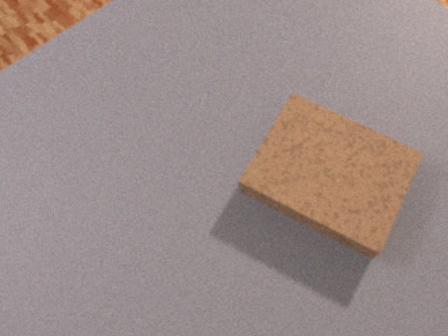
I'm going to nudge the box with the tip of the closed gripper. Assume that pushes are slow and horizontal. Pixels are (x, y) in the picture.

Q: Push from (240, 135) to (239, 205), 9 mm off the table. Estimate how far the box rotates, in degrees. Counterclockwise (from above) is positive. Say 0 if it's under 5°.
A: 19

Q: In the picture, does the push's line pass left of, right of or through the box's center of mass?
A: Left of it

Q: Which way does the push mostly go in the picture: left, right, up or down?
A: down
